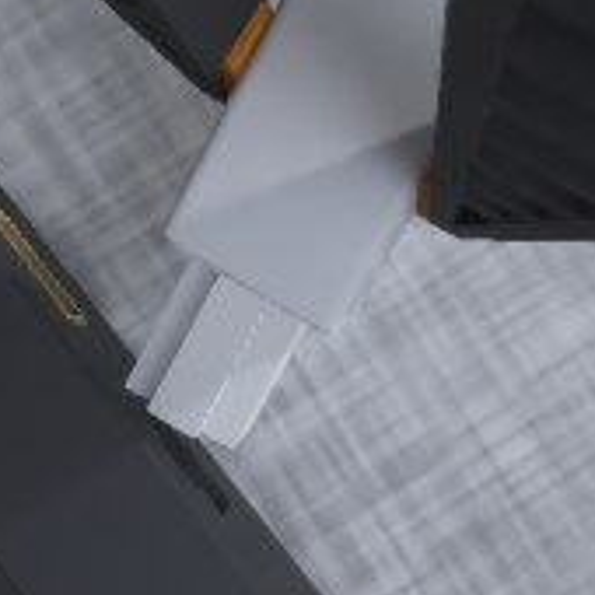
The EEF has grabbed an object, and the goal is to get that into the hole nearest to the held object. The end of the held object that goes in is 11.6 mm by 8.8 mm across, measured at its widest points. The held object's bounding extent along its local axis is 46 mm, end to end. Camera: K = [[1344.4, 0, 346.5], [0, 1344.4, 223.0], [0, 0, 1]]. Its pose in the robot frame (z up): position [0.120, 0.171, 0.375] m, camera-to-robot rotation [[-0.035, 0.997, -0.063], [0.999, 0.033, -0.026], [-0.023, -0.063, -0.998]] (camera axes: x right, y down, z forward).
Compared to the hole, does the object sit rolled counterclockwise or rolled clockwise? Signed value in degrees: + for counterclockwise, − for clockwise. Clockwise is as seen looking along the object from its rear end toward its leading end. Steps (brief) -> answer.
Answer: Across its leading end, its midline runs from [135, 379] to [239, 442]
Matched to the hole, that would run from [135, 379] to [239, 442]
So it's rolled about 0°
Answer: 0
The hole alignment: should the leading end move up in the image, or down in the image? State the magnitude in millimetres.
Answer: Down, 3.5 mm
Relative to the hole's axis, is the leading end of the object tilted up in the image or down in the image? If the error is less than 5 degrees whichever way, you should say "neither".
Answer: Down
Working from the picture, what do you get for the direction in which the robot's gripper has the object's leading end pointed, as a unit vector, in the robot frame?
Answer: [0.86, -0.45, -0.23]
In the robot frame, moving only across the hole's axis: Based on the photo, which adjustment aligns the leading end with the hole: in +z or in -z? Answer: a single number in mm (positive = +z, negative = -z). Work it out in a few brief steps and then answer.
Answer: Move down in the image ≈ 3.5 mm, along [0.76, 0.65, -0.02]
Move away from the camera ≈ 0.4 mm, along [-0.01, -0.01, -1.00]
z: 3.5 × -0.02 + 0.4 × -1.0 = -0.5 mm
Answer: -0.5
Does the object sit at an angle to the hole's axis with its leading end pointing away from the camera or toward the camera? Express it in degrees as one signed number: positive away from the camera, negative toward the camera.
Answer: 14
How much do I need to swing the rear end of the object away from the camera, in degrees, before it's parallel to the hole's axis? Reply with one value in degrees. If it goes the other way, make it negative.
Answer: 14
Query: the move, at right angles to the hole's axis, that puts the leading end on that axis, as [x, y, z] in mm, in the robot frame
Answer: [2.7, 2.3, -0.4]
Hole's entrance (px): [186, 458]
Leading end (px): [186, 410]
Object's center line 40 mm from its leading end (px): [389, 37]
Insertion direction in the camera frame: [-0.78, 0.62, -0.02]
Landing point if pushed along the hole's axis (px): [163, 429]
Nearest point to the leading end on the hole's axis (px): [210, 439]
